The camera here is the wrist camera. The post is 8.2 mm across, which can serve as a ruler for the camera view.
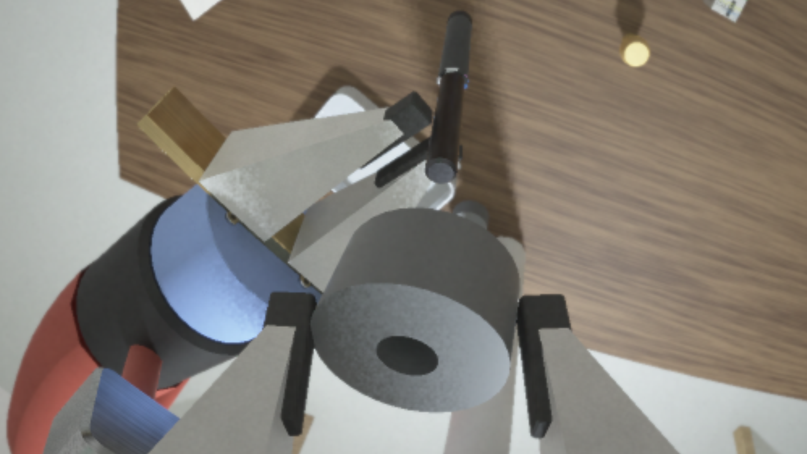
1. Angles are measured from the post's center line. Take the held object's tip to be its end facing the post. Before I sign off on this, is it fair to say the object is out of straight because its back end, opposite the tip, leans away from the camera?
No

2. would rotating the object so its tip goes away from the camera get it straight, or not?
no

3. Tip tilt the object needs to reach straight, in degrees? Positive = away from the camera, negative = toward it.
-2.5°

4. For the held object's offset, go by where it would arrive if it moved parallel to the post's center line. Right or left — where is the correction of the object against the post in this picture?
Left

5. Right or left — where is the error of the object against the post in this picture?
Right

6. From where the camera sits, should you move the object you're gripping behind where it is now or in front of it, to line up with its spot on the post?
In front

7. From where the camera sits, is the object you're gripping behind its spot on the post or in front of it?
Behind

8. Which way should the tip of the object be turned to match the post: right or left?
Left

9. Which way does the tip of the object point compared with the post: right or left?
Right

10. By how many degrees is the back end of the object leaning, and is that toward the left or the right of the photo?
6.4°, toward the left.
